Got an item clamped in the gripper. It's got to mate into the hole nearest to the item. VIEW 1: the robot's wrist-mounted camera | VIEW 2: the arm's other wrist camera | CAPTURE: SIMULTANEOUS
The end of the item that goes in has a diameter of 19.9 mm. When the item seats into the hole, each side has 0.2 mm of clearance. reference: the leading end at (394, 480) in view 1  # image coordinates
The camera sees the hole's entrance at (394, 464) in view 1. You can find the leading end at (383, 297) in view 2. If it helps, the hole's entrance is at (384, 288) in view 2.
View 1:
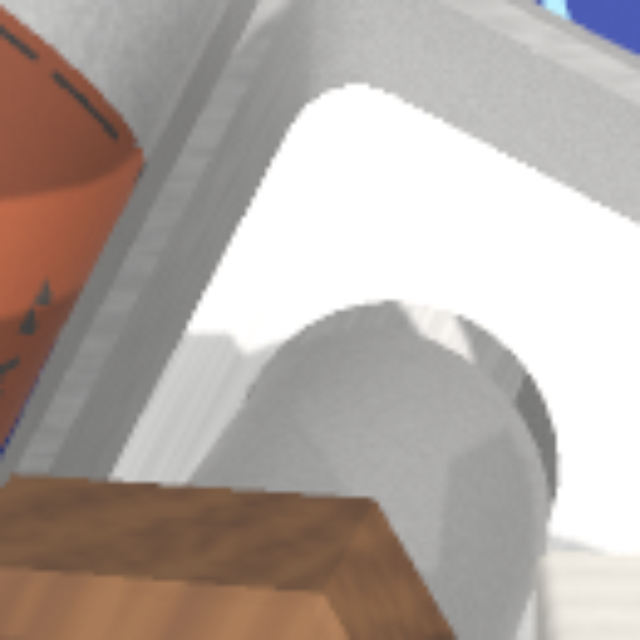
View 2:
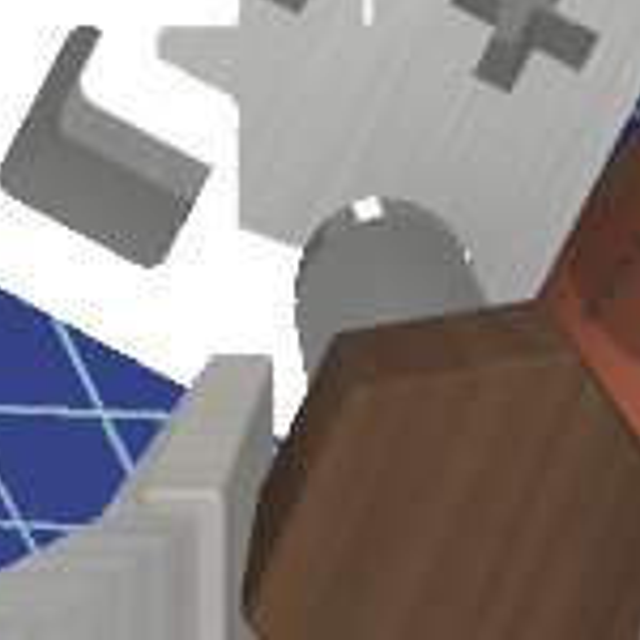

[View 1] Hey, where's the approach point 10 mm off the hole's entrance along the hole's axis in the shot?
(400, 541)
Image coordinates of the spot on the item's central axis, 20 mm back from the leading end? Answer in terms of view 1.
(309, 636)
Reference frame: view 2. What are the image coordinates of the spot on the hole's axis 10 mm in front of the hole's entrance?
(374, 329)
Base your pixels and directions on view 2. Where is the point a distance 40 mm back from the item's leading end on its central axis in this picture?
(455, 509)
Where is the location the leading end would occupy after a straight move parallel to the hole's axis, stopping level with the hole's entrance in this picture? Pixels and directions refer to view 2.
(385, 289)
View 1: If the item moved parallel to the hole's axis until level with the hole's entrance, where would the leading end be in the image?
(393, 464)
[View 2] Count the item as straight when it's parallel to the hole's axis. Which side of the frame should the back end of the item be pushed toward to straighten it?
Left
